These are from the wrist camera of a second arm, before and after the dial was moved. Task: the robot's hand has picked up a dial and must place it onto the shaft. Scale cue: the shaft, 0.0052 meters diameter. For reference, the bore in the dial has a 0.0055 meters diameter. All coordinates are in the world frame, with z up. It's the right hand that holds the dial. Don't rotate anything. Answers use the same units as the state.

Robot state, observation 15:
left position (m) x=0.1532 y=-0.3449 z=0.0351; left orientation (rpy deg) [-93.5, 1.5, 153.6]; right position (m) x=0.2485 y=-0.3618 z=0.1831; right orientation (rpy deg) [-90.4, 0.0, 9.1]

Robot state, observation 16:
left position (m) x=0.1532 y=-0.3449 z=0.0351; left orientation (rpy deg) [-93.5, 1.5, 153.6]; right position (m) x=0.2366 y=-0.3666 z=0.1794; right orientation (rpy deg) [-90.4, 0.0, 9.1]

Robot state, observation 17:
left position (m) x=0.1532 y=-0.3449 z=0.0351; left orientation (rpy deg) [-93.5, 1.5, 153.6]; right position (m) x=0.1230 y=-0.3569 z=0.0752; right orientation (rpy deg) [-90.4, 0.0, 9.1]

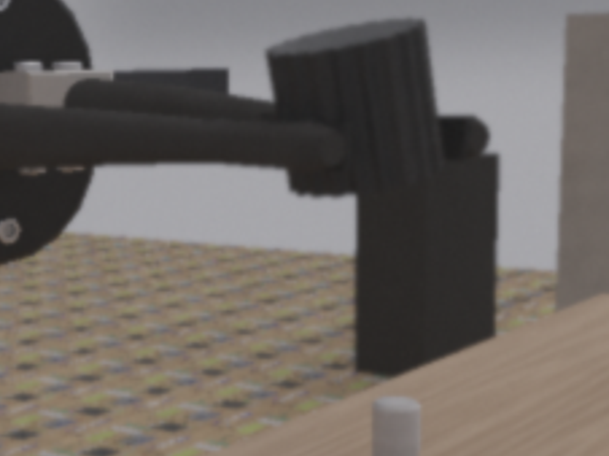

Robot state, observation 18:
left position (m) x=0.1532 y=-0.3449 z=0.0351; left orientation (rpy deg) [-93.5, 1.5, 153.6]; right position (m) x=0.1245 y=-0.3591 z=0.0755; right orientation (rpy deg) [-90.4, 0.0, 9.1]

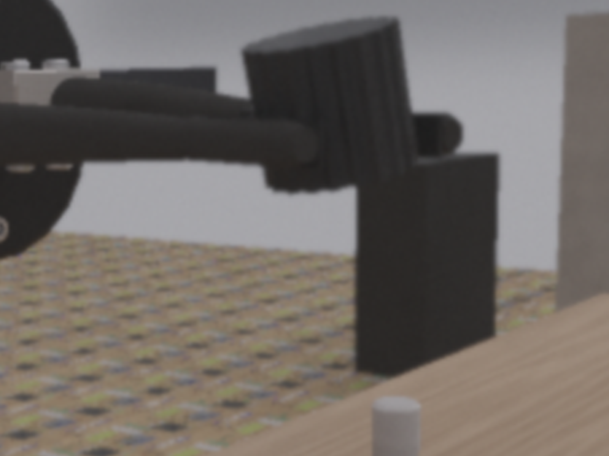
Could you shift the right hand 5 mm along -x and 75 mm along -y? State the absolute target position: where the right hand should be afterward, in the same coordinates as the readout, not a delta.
x=0.1195 y=-0.4341 z=0.0755
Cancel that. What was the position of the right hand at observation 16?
x=0.2366 y=-0.3666 z=0.1794
